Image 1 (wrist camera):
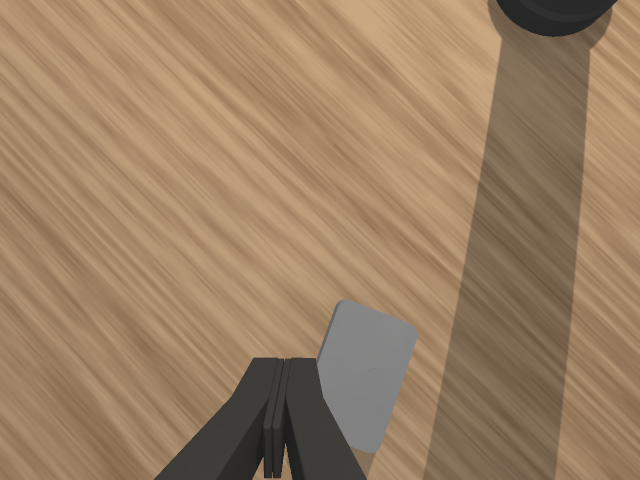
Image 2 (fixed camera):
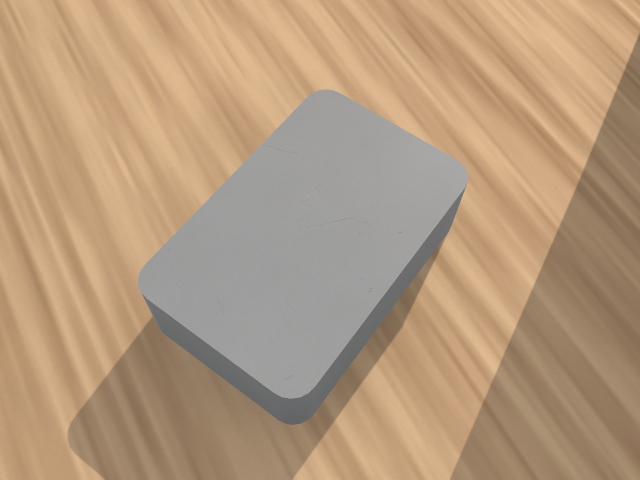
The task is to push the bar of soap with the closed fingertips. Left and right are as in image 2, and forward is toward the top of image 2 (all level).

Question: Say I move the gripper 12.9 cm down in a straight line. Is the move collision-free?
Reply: Yes.
